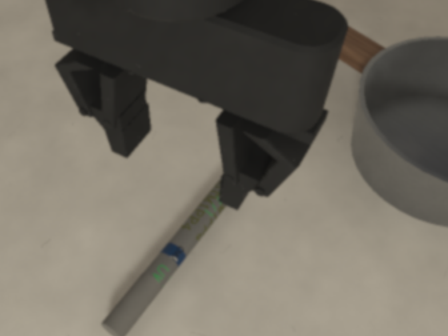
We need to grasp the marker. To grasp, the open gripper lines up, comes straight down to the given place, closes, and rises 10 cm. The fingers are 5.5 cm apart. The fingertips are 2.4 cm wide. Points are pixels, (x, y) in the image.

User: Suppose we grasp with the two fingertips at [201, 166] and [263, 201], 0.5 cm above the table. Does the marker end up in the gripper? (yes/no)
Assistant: yes
